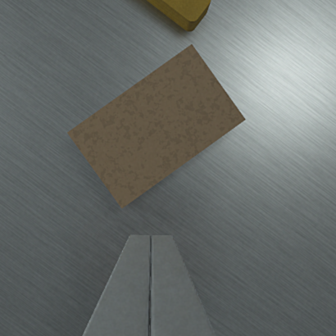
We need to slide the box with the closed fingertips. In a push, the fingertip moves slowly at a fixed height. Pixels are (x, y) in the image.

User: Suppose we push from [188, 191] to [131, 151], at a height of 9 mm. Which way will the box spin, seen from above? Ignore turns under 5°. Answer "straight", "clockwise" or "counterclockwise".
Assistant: clockwise
